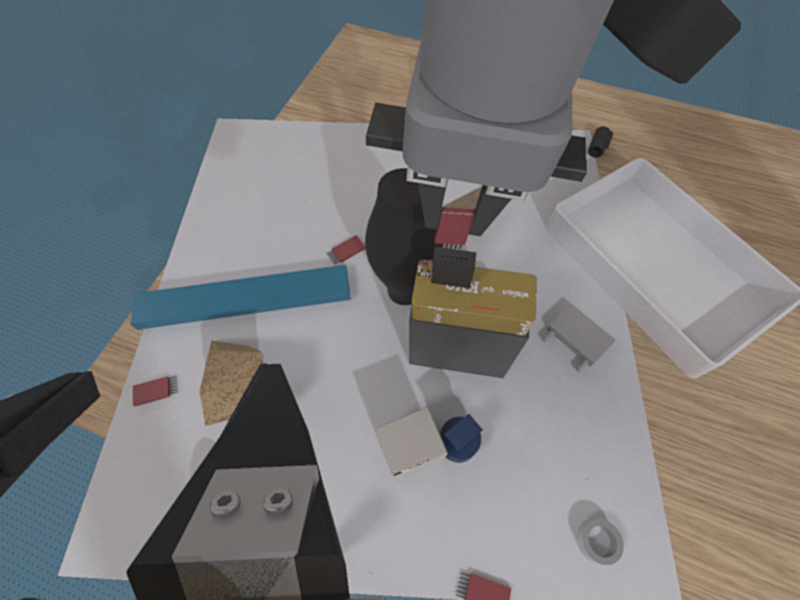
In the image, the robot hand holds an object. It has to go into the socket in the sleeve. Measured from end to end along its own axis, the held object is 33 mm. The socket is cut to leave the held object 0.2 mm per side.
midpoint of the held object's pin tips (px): (448, 247)
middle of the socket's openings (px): (454, 257)
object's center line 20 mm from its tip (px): (454, 226)
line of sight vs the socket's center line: 33 deg
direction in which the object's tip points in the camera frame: [-0.07, 0.45, 0.89]
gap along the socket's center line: 5.8 mm
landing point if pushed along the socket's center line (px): (447, 253)
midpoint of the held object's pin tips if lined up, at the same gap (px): (455, 251)
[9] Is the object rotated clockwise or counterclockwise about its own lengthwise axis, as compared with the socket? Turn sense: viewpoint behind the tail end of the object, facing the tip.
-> counterclockwise
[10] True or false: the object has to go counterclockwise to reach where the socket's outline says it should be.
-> False.
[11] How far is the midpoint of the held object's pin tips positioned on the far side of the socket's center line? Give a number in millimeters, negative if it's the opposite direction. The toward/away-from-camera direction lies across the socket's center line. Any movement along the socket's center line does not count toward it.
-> +1.7
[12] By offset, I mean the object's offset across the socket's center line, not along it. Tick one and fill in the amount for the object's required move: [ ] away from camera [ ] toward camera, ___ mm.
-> Toward camera, 1.7 mm
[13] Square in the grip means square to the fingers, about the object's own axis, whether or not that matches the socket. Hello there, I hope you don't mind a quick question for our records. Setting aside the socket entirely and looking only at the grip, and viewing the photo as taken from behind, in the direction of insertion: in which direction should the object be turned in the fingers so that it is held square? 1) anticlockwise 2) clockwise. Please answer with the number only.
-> 2
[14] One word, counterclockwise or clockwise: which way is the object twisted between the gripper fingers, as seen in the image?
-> counterclockwise
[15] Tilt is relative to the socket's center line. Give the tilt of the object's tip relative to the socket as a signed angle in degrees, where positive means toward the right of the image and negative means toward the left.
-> -4°
